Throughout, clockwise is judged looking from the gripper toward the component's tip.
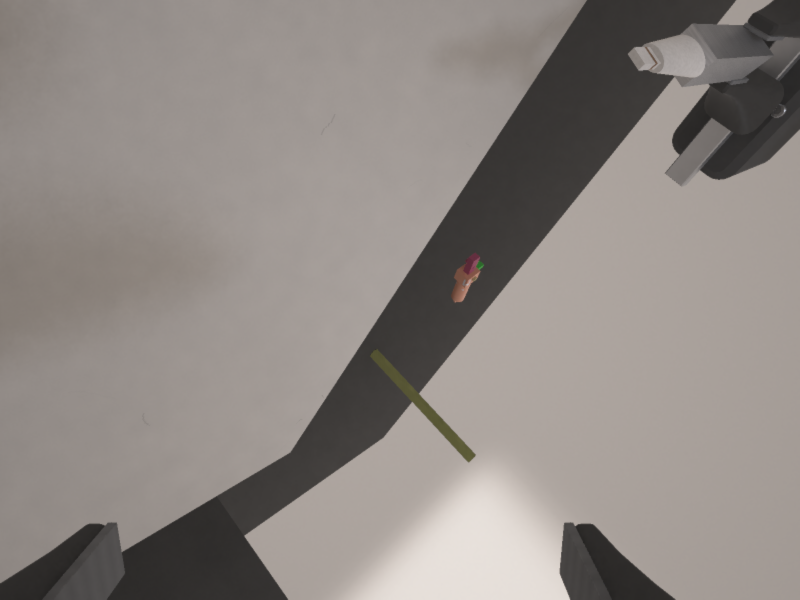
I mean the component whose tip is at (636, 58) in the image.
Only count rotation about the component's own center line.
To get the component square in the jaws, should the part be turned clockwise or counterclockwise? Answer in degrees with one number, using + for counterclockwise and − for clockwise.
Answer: -18

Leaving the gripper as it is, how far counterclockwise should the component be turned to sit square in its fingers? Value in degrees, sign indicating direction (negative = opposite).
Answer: -18

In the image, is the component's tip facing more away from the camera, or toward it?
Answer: toward
